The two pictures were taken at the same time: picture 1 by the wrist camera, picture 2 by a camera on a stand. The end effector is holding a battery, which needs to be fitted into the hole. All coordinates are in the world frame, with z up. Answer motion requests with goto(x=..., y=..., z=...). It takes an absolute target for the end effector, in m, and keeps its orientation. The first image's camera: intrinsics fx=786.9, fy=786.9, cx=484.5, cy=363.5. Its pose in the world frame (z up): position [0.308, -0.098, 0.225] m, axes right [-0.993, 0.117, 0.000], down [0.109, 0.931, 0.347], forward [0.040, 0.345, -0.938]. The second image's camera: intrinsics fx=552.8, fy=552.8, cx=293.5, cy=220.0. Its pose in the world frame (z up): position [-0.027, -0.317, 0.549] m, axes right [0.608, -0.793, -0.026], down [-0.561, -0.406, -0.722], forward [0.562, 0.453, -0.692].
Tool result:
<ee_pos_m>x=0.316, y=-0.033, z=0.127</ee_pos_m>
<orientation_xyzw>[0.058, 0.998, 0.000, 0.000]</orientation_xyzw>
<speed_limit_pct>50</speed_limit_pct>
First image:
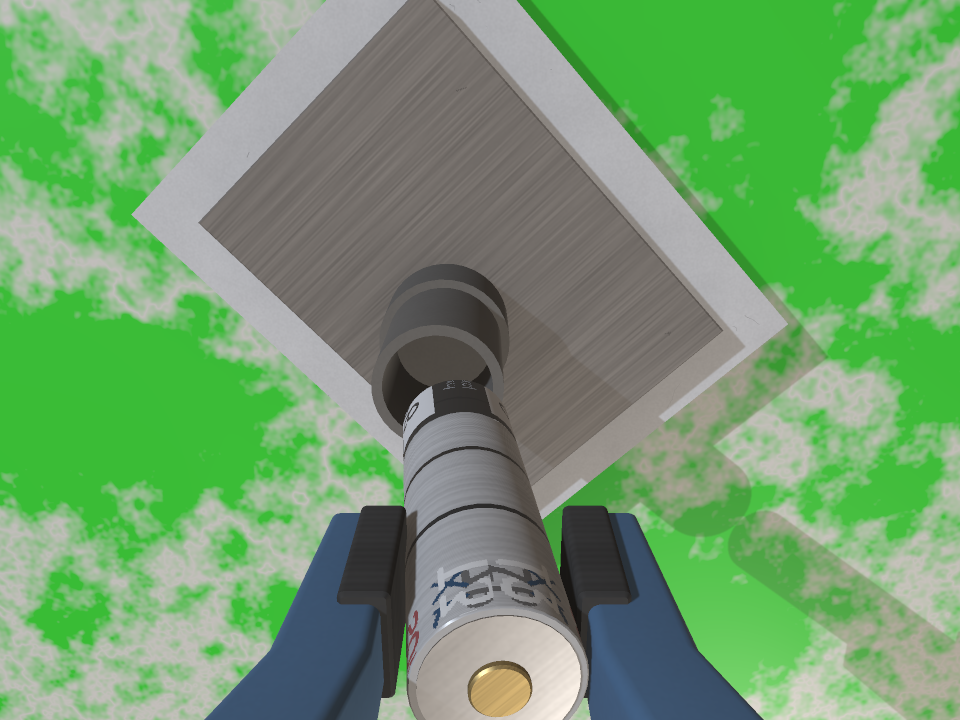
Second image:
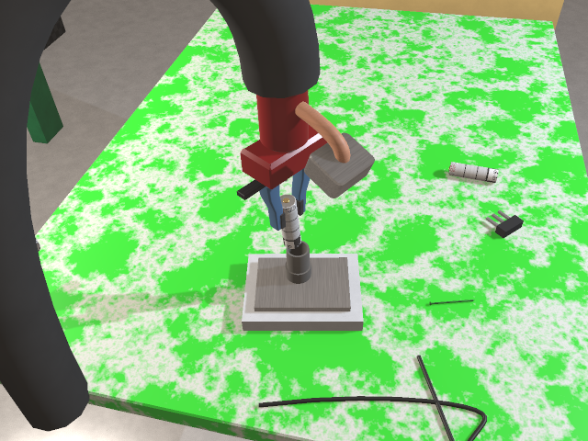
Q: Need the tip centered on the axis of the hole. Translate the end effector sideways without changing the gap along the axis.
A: goto(x=0.320, y=-0.037, z=0.127)

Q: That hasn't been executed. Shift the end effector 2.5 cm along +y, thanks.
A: goto(x=0.316, y=-0.008, z=0.127)

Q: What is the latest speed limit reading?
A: 50%
